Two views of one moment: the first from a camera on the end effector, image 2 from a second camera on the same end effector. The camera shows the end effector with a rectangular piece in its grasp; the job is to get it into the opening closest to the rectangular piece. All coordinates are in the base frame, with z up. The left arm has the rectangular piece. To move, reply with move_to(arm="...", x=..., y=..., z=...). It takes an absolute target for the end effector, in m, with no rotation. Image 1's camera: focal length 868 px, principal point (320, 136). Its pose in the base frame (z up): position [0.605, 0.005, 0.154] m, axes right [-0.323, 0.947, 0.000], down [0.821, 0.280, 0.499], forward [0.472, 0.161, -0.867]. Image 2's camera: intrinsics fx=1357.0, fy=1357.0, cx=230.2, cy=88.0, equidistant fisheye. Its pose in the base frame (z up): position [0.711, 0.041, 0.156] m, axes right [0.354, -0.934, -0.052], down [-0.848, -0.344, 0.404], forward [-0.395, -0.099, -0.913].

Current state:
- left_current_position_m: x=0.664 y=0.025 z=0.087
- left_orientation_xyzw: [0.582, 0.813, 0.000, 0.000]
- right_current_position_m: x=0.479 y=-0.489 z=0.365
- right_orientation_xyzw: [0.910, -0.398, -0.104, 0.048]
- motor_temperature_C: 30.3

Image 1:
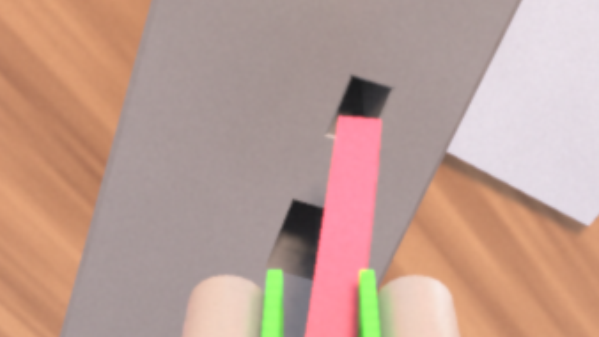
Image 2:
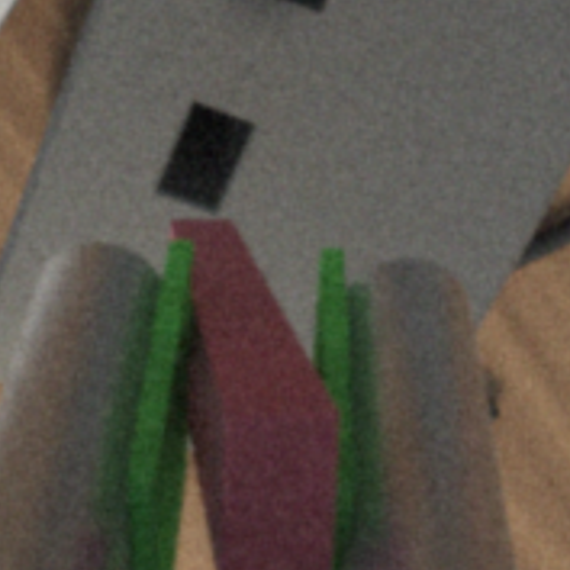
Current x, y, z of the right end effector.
x=0.479 y=-0.489 z=0.365
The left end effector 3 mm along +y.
move_to(arm="left", x=0.664, y=0.028, z=0.087)
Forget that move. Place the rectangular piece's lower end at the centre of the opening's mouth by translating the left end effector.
move_to(arm="left", x=0.667, y=0.027, z=0.073)
